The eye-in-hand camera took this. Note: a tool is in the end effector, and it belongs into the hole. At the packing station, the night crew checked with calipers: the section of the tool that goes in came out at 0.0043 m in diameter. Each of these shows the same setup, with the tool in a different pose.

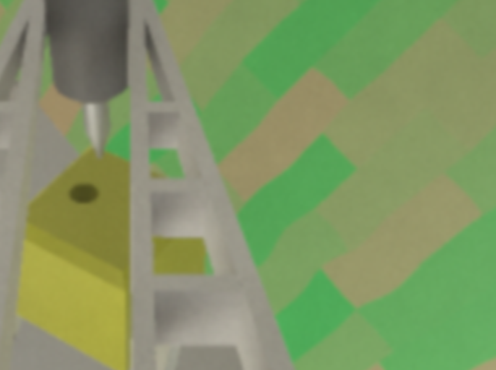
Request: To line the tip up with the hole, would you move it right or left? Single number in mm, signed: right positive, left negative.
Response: -3
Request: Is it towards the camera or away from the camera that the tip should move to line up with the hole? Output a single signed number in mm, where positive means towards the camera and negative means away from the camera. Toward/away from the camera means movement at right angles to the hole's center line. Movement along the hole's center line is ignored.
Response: 0

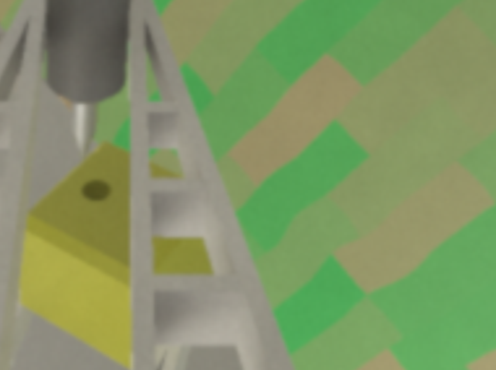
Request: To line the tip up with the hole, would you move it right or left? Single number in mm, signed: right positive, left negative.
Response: +2
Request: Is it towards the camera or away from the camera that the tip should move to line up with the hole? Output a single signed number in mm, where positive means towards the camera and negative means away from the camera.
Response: 0

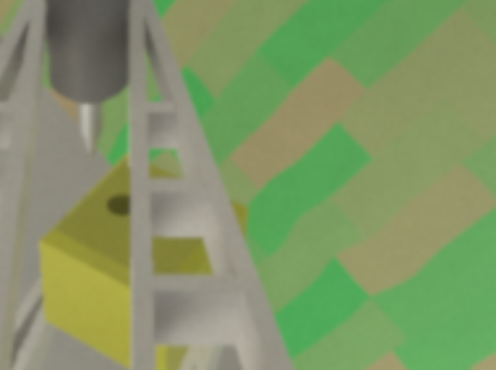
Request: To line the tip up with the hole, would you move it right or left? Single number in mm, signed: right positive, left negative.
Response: +5
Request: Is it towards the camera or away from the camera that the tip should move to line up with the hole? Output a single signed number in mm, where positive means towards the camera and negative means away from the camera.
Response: +4

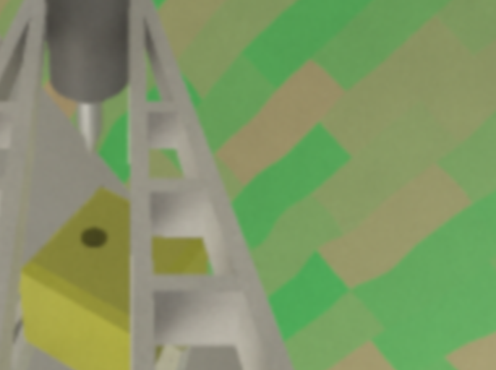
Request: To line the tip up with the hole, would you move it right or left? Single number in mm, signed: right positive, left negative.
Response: 0
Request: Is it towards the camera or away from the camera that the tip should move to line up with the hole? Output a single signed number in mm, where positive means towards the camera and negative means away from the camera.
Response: -3

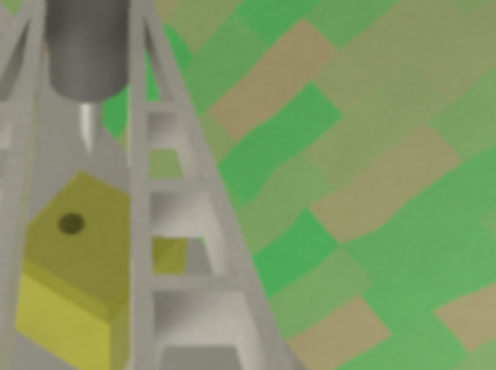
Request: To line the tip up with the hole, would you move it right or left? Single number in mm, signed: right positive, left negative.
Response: -4
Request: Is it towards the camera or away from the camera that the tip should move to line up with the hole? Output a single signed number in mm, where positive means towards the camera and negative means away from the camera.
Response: -4

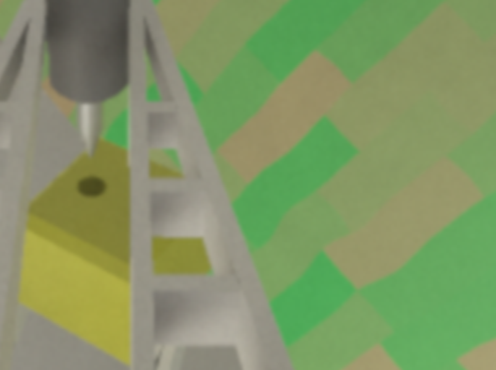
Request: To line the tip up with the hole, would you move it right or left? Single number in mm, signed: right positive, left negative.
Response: 0
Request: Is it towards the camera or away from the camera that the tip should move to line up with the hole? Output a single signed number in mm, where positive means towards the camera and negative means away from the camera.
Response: 0

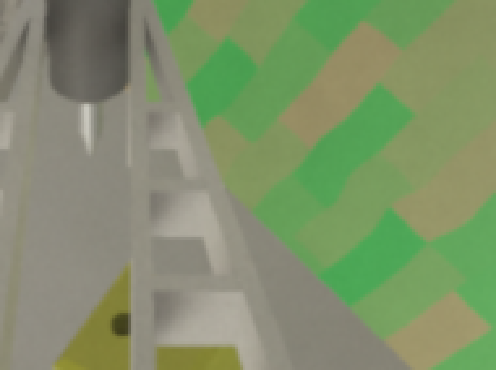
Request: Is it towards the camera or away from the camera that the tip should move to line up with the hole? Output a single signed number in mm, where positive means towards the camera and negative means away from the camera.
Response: +7
